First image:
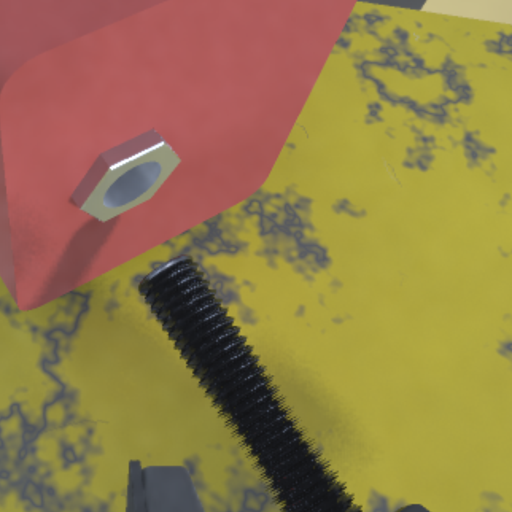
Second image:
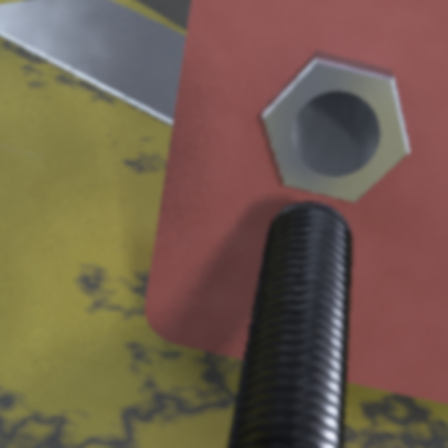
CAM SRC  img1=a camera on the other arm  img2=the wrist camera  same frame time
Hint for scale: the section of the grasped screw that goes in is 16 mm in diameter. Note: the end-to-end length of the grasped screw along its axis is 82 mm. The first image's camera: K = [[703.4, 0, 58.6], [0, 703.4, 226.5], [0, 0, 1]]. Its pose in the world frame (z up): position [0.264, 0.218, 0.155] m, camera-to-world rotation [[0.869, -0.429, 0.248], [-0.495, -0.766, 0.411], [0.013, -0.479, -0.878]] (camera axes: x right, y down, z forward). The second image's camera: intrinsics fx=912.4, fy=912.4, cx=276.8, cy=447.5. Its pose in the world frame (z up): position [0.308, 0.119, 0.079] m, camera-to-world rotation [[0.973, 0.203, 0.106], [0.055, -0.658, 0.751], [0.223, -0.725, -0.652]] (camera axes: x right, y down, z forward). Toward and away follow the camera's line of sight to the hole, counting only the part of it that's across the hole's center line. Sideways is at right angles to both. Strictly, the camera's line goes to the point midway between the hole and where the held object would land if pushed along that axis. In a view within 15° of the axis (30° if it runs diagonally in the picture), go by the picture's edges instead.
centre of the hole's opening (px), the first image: (132, 185)
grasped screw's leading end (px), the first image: (164, 272)
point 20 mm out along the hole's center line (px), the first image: (179, 250)
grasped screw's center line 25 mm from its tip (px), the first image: (222, 361)
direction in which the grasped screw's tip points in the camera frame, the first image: [-0.47, -0.79, 0.39]
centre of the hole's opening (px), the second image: (336, 135)
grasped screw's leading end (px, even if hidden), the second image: (309, 238)
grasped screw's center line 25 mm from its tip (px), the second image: (300, 318)
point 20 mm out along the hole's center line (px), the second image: (335, 182)
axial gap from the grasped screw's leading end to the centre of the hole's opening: 19 mm
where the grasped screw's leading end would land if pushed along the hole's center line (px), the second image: (312, 191)
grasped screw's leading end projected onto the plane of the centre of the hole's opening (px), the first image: (122, 212)
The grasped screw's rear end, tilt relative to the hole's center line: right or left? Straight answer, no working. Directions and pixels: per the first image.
left
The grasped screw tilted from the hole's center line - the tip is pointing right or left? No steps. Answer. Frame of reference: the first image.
right
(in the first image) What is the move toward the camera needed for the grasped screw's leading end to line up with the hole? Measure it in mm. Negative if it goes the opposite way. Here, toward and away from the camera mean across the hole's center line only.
10
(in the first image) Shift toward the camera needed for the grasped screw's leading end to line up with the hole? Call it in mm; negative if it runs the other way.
10
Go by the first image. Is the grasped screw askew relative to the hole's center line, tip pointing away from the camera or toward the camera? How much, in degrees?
1° toward
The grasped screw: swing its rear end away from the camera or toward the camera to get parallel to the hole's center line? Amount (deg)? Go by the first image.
1° toward
